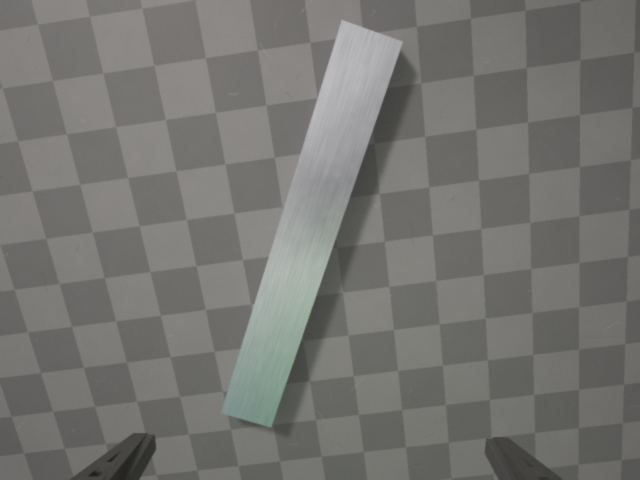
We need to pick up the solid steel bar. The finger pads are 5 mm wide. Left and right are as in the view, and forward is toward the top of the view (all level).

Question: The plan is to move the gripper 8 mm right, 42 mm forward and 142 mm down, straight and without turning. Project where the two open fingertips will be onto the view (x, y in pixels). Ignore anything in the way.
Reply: (264, 201) and (408, 202)

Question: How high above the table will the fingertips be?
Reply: 32 mm

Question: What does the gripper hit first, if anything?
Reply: Nothing

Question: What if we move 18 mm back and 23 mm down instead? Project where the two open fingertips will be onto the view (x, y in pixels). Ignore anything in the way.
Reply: (190, 439) and (450, 442)
